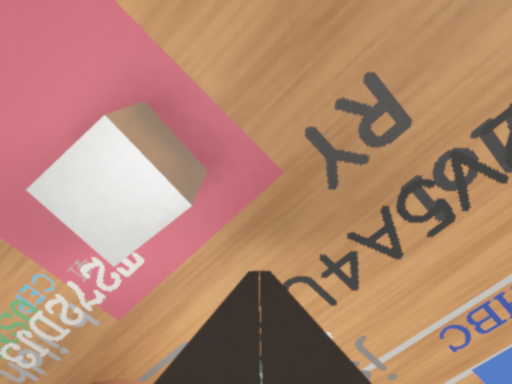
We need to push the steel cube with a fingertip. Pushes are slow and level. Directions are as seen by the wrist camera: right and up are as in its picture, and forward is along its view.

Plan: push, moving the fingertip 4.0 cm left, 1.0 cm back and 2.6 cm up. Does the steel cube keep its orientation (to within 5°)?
No.
